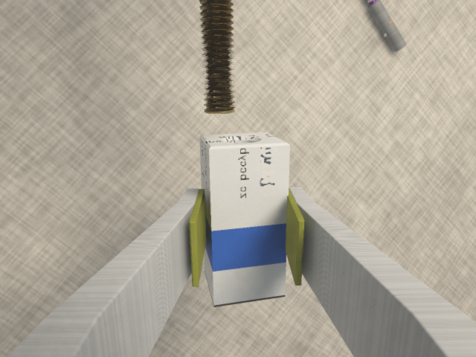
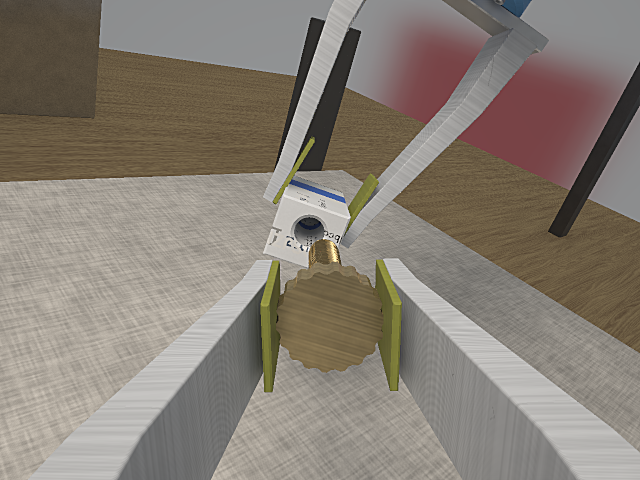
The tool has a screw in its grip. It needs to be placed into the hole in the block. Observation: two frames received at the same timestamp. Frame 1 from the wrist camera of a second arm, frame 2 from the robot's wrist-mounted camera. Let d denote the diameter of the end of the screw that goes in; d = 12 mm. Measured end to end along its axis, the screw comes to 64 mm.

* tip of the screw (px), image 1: (219, 112)
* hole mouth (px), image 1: (241, 139)
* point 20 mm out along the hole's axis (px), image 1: (240, 84)
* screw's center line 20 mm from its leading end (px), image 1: (218, 55)
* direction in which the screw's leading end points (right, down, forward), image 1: [0.02, 0.96, 0.28]
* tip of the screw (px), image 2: (323, 253)
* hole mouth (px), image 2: (309, 232)
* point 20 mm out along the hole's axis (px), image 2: (308, 246)
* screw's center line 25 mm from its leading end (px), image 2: (325, 274)
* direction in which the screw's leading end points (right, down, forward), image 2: [-0.02, -0.25, 0.97]
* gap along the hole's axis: 0.0100 m
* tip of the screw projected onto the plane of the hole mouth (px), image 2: (323, 246)
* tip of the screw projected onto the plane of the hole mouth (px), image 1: (220, 138)

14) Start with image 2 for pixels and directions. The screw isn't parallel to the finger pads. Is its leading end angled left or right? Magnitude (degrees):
0.6° left

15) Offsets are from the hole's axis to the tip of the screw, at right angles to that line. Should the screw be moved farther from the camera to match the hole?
No

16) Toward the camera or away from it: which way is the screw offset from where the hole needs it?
Away

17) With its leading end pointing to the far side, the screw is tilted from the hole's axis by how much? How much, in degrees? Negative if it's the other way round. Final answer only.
0.1
